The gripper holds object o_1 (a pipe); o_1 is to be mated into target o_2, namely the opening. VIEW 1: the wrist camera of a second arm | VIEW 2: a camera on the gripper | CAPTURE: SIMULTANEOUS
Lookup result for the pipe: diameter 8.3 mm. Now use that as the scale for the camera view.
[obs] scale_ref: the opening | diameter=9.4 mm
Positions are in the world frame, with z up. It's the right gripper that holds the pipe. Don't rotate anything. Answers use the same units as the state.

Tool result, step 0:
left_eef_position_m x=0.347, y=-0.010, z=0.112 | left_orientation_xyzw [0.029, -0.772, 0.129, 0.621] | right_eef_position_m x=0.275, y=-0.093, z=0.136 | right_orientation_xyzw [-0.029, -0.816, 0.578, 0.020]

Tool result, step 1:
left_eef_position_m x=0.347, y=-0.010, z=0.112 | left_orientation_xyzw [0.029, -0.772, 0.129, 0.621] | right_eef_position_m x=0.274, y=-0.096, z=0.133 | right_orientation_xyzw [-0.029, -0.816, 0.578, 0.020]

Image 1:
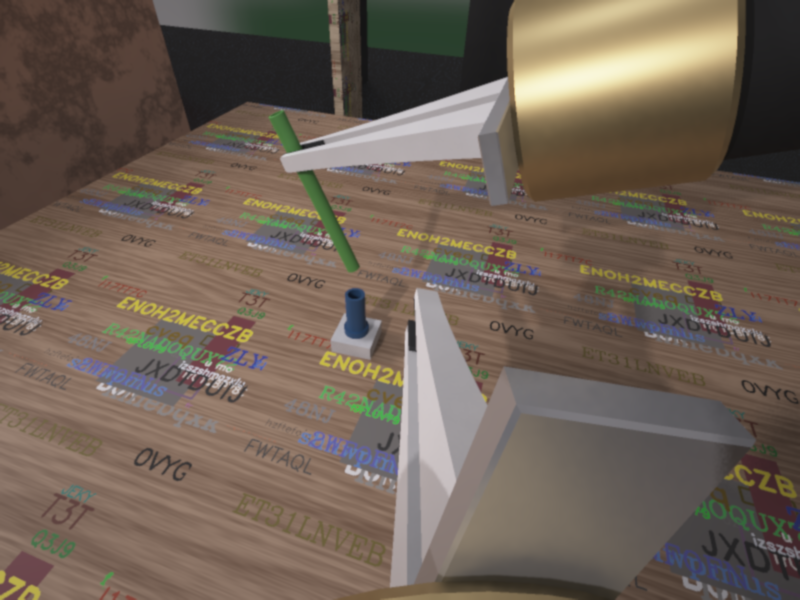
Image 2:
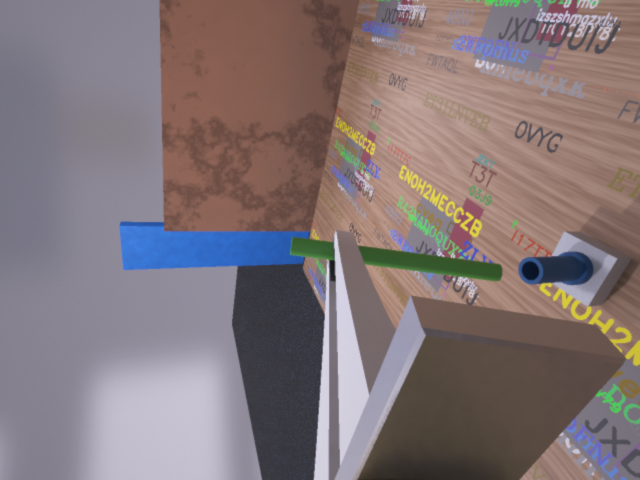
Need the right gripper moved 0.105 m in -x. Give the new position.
x=0.169, y=-0.096, z=0.133
